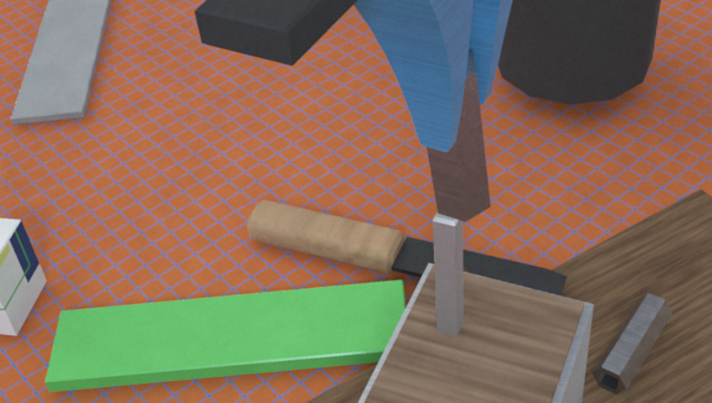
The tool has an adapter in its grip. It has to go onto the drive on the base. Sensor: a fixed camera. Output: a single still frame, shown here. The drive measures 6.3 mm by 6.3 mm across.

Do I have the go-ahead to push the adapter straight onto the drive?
No. Tilt the adapter's rear end 5° to the right and 8° away from the viewer, pivoting on its lower end. Twist it 6° anticlockwise, as seen from its rear end. Move the adapter 3.8 mm to the left and 21.9 mm away from the viewer. Then push it straight on.
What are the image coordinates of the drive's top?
(447, 213)
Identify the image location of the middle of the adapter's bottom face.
(462, 199)
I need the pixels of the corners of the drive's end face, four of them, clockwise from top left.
(441, 204), (460, 208), (453, 222), (434, 217)
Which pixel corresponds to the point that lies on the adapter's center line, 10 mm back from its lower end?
(458, 170)
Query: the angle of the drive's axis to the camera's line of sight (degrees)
47
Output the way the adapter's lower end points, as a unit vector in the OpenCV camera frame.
[0.16, 0.64, 0.75]
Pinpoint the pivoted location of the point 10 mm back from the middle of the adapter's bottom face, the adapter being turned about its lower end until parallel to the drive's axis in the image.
(462, 166)
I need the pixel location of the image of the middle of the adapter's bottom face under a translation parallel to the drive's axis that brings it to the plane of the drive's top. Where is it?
(463, 274)
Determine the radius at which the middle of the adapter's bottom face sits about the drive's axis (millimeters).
22.2
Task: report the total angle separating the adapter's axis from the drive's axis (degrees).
9
